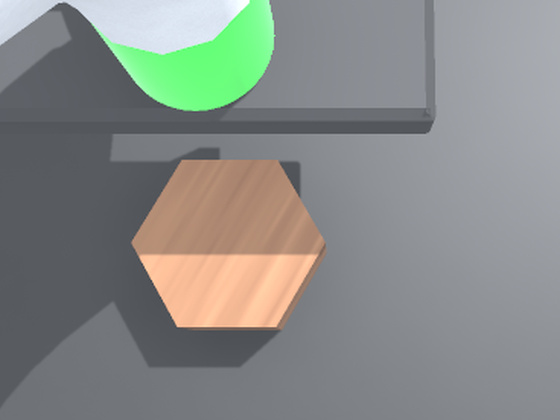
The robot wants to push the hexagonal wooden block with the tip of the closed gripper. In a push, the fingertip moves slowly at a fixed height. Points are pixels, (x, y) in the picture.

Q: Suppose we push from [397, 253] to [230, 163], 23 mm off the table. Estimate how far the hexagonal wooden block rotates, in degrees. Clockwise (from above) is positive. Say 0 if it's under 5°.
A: -26

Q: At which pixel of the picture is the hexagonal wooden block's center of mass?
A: [233, 248]
